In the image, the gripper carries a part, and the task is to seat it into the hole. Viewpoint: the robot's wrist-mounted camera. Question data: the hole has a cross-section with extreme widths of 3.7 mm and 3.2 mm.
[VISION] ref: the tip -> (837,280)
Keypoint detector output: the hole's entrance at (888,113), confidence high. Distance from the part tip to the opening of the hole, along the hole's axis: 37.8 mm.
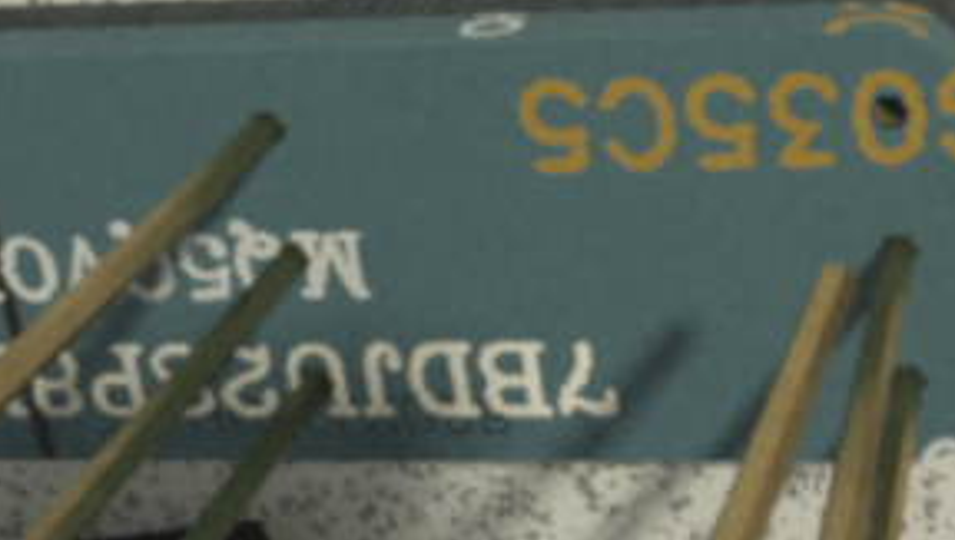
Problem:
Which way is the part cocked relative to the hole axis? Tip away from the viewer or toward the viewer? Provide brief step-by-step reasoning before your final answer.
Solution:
Tip at (837,280)
20 mm back along its center line: (768,456)
If it were straight, that would be at (798,428)
The difference has a component of 36.9 px away from the viewer
At about 13.59 px/mm, that's 36.9 / 13.59 = 2.7 mm
Its tail end leans asin(2.7 / 20) = 8° that way, so its tip points toward the viewer
=> Toward

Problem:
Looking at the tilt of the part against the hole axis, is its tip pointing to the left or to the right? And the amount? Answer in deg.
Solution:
Right, 4 deg

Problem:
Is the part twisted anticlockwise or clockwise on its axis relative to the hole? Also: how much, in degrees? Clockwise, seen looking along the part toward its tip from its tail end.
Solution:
Clockwise, 2 deg

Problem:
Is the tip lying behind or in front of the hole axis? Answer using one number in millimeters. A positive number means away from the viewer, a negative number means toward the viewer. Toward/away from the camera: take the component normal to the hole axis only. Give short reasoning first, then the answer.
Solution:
Tip at (837,280), hole at (888,113)
Gap along the axis ≈ 37.8 mm
Pushed straight in, it lands at (887,88)
Its miss has a component of 23.9 px toward the viewer
Scale that way ≈ 10.15 px/mm
Offset = 23.9 / 10.15 = 2.4 mm
=> -2.4
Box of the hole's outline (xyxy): [869, 97, 907, 130]
